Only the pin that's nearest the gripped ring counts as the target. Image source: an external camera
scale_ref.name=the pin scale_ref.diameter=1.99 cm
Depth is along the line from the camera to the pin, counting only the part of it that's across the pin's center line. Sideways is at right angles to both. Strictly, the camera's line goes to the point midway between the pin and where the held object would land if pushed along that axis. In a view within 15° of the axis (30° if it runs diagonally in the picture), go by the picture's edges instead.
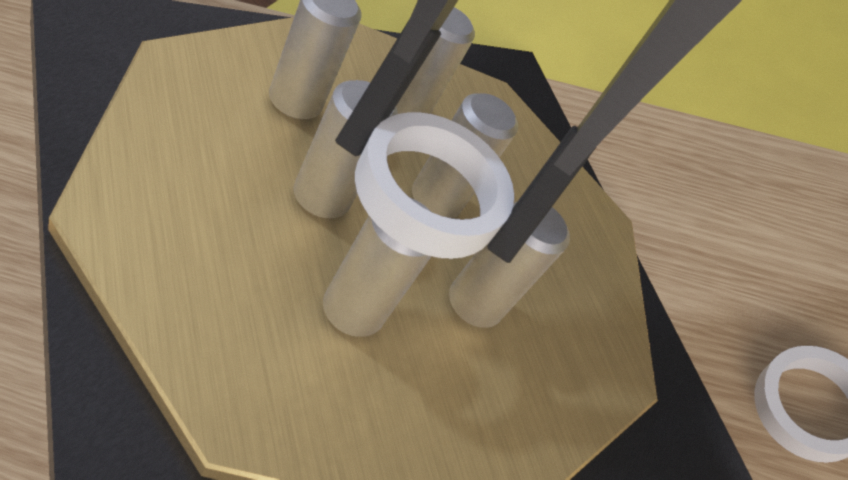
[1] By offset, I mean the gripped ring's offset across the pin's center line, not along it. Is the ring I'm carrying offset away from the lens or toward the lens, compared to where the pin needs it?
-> It's offset away from the lens.
